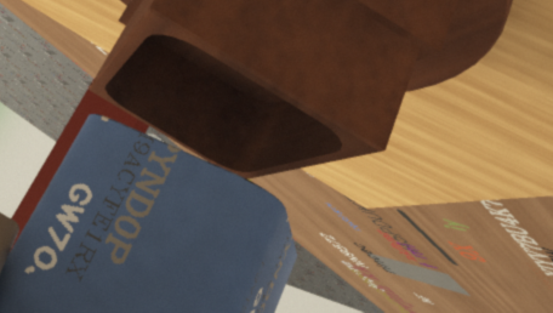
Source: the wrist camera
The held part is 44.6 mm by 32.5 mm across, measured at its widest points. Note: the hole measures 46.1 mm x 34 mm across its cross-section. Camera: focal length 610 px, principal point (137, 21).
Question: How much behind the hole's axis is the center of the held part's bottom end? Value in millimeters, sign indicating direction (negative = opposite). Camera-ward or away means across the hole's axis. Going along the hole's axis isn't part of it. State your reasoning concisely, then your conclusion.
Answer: Leading end at (200, 190), hole at (205, 114)
Gap along the axis ≈ 12.1 mm
Pushed straight in, it lands at (229, 128)
Its miss has a component of 1.8 px away from the viewer
Scale that way ≈ 1.83 px/mm
Offset = 1.8 / 1.83 = 1.0 mm
Answer: 1.0

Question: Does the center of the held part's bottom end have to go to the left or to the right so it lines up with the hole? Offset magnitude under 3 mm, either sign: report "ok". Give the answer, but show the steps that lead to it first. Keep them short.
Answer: Leading end at (200, 190), hole at (205, 114)
Gap along the axis ≈ 12.1 mm
Pushed straight in, it lands at (229, 128)
Its miss has a component of 28.0 px to the right
Scale that way ≈ 5.78 px/mm
Offset = 28.0 / 5.78 = 4.8 mm
Answer: left

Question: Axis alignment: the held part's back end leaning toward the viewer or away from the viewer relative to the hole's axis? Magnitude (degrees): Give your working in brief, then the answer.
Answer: If it were straight, the held part would be seen about 78° from end-on
It's seen about 80° from end-on
Its back end leans 80 - 78 = 2° away from the viewer, so its leading end points toward the viewer
Answer: away, 2°

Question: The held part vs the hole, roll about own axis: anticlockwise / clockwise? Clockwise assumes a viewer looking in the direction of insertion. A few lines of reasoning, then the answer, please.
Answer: Across its leading end, its midline runs from (120, 153) to (293, 234)
Matched to the hole, that would run from (117, 141) to (282, 239)
So it's rolled about 31° anticlockwise
Answer: anticlockwise

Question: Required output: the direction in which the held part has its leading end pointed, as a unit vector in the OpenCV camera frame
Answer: [0.47, -0.81, 0.35]

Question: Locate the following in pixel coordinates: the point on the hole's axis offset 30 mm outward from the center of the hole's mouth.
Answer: (125, 278)

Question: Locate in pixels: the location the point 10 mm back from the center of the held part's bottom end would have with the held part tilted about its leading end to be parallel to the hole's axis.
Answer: (174, 246)

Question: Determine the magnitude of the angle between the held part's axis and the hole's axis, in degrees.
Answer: 3°
